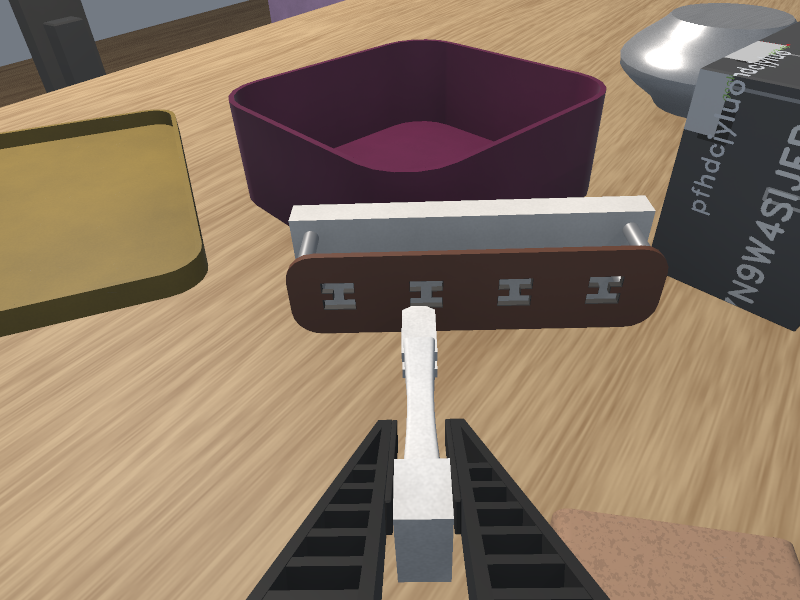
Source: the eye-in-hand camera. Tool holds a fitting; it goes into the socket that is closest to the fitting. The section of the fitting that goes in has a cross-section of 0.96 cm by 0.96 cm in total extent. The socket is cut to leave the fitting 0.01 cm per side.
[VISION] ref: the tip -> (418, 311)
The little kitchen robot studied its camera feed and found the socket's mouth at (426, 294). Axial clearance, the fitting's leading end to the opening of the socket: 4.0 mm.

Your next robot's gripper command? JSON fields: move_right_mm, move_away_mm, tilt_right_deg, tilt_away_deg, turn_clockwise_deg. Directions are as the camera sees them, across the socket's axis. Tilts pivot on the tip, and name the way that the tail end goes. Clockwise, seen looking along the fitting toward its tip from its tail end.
{"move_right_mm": 2.5, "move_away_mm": -3.3, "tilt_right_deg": 0, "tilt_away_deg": 0, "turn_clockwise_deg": 0}
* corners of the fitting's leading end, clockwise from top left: (411, 306), (425, 305), (425, 317), (411, 317)
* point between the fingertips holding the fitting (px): (421, 432)
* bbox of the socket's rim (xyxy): [409, 281, 442, 307]
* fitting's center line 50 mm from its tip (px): (421, 446)
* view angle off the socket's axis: 38 degrees
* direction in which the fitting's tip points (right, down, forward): [0.01, -0.62, 0.78]
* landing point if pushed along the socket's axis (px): (418, 303)
